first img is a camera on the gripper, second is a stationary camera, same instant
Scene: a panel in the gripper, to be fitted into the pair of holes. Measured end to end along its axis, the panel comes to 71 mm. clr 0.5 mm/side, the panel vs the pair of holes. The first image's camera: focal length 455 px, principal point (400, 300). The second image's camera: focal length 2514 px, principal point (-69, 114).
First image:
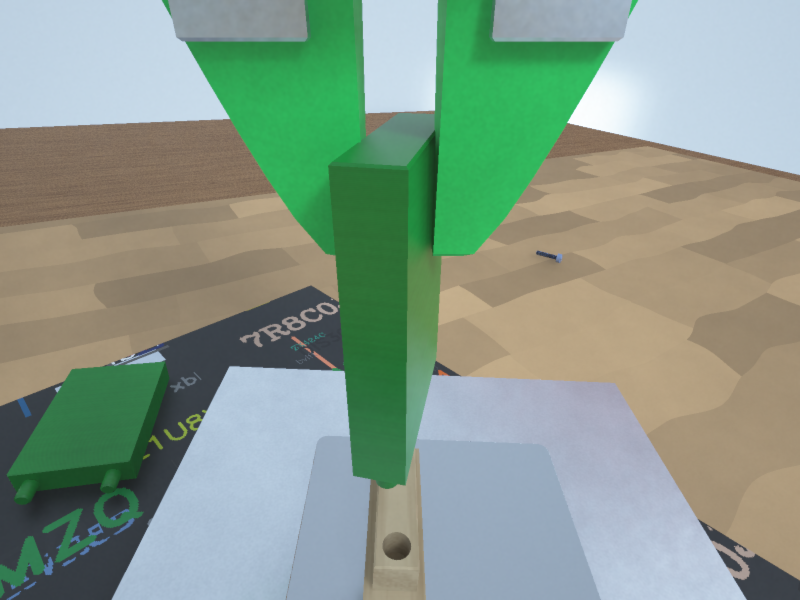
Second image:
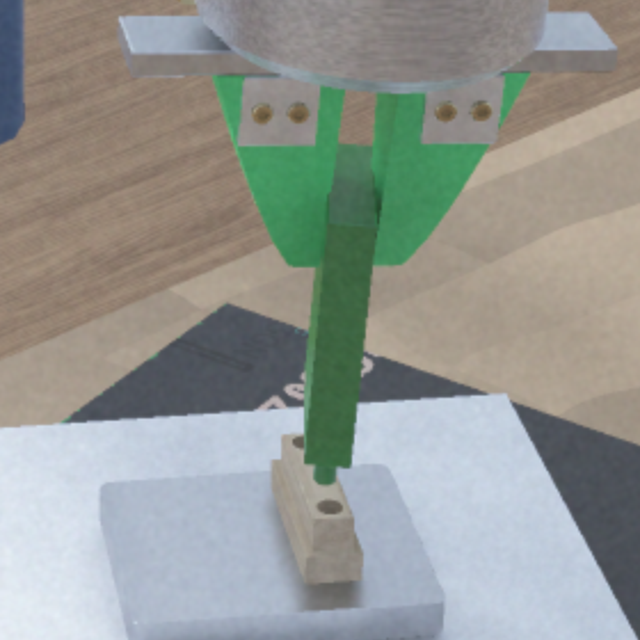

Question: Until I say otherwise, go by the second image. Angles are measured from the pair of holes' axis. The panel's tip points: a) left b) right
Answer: a

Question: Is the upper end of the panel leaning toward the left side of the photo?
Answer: No

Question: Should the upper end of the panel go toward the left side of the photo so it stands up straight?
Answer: Yes

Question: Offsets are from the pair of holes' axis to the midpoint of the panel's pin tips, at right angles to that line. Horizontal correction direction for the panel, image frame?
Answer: left

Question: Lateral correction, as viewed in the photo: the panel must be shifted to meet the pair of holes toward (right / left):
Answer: Left

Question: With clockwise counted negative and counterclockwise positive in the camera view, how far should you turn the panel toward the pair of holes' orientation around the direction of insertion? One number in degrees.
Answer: +12°

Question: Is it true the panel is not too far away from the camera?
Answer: Yes

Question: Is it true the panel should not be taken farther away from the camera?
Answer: No

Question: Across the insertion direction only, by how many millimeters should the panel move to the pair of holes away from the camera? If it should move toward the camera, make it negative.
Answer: +7.3 mm

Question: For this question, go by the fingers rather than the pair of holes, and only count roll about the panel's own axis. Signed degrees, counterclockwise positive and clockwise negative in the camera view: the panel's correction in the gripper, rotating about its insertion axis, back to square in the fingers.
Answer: 12°
